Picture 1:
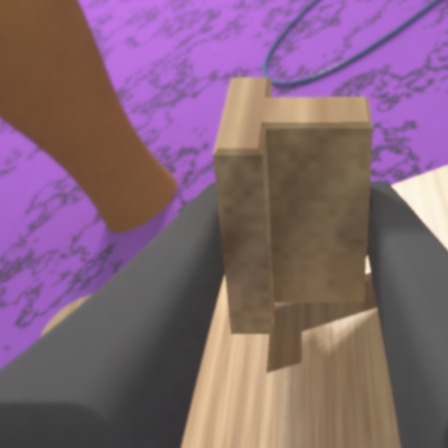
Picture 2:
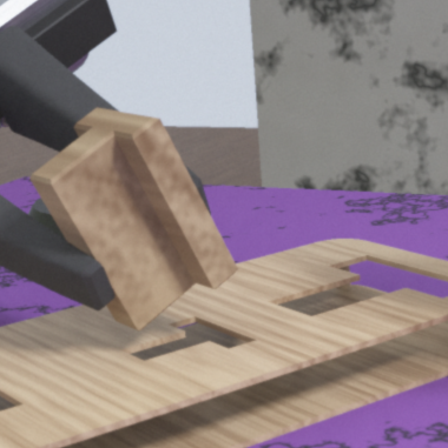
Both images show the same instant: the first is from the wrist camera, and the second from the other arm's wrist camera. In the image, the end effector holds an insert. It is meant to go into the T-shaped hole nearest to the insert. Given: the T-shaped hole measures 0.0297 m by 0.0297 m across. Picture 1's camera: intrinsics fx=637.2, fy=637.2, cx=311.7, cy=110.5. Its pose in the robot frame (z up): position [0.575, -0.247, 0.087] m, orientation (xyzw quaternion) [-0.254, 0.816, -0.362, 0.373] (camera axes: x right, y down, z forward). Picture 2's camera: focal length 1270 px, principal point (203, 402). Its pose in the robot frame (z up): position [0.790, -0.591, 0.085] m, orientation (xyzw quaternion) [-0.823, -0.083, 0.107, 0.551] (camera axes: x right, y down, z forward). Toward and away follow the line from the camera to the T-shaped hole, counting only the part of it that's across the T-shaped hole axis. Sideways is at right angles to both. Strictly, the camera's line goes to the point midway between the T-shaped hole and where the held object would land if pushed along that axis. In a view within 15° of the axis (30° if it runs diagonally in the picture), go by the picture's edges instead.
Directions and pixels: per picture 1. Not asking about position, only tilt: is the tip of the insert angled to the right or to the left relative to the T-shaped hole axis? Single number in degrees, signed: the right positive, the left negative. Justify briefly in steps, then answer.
Tip at (300, 286)
30 mm back along its center line: (298, 183)
If it were straight, that would be at (239, 194)
The difference has a component of 54.6 px to the right
At about 4.73 px/mm, that's 54.6 / 4.73 = 11.5 mm
Its back end leans asin(11.5 / 30) = 23° that way, so its tip points to the left
Answer: -23
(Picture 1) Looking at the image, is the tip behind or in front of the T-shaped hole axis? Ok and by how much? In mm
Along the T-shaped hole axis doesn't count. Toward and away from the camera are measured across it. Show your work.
Picture 1: tip at (300, 286), T-shaped hole at (323, 305)
Picture 2: tip at (168, 294), T-shaped hole at (179, 341)
Let g be the gap along the axis, d the offset away from picture 1's camera, and s the offset to the right in picture 1
s ≈ -2.0 mm
In picture 1 it looks 6.7 mm out along the axis: 0.74 g + 0.67 d + 0.01 s = 6.7
In picture 2 it looks 12.7 mm out along the axis: 0.95 g - 0.18 d - 0.27 s = 12.7
Solving: g = 12.2 mm, d = -3.4 mm
Answer: 3.4 mm in front
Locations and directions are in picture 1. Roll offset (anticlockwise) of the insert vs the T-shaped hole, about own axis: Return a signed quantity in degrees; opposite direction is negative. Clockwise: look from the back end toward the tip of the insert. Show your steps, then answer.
Across its tip, its midline runs from (241, 286) to (358, 286)
Matched to the T-shaped hole, that would run from (241, 286) to (358, 286)
So it's rolled about 0°
Answer: 0
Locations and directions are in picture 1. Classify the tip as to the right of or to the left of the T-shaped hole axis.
left
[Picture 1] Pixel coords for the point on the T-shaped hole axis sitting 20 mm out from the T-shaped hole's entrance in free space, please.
(287, 251)
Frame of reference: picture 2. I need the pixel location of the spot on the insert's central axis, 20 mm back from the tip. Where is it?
(134, 234)
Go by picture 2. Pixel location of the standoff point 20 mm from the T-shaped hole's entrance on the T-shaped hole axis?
(172, 269)
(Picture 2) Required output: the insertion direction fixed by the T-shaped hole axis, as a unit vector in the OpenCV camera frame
[0.08, 0.93, 0.37]
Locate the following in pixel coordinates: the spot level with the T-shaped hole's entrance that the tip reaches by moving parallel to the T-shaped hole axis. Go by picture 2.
(172, 337)
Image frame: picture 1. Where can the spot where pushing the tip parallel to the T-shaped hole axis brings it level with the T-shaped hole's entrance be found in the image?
(321, 319)
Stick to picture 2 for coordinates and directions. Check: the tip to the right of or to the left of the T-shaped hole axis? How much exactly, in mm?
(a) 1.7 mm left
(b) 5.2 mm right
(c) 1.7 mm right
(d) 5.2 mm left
a
